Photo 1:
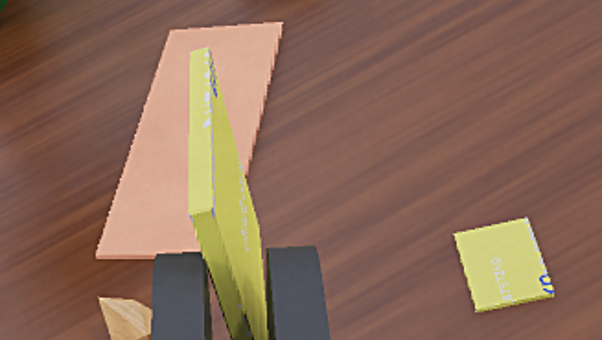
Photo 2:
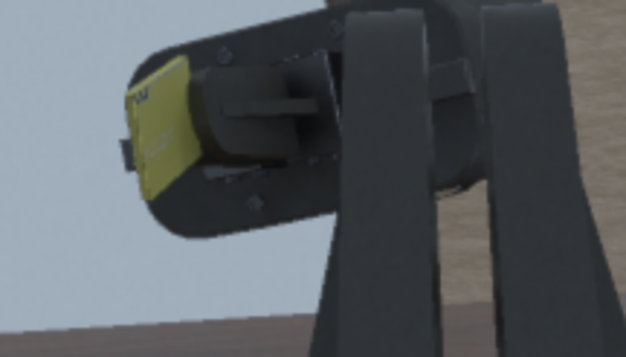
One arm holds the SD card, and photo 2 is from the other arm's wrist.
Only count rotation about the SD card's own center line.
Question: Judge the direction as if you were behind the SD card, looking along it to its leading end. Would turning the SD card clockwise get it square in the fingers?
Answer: Yes
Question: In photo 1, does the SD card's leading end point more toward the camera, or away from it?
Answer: Away
